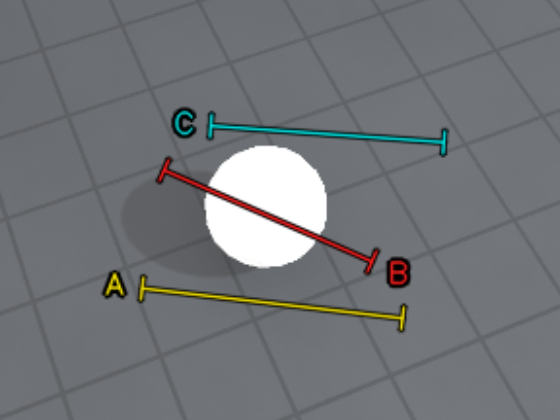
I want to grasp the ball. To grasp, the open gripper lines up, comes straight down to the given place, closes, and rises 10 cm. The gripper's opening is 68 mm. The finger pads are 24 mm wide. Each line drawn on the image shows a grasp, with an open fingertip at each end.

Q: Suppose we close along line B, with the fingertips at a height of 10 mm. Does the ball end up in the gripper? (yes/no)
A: yes
